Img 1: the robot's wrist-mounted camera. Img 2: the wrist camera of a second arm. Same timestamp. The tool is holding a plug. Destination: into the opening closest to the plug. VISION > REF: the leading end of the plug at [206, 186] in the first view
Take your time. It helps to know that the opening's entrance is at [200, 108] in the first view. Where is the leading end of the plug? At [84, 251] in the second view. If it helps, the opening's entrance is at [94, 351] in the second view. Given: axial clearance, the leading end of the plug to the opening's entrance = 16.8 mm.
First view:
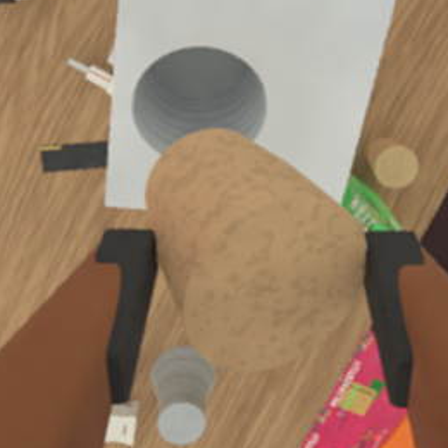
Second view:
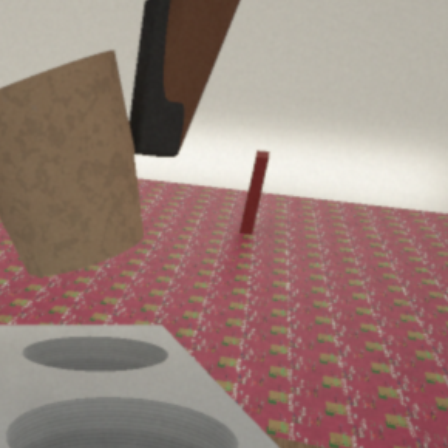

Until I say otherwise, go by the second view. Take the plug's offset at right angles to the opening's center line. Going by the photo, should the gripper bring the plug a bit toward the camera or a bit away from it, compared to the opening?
A bit toward the camera, 5.6 mm.
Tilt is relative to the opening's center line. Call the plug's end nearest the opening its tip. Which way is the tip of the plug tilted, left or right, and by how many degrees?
Right, 18 degrees
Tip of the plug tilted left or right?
Right
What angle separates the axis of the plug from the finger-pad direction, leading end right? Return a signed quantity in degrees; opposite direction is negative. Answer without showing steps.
24
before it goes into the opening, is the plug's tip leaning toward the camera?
no
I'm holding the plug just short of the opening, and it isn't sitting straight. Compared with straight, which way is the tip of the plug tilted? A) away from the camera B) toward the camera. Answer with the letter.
A
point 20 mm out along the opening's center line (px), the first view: [200, 168]
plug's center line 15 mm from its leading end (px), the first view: [241, 233]
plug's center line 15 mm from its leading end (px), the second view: [58, 166]
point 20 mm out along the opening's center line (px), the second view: [97, 234]
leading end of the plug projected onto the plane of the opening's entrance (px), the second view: [83, 344]
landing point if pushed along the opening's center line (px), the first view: [205, 135]
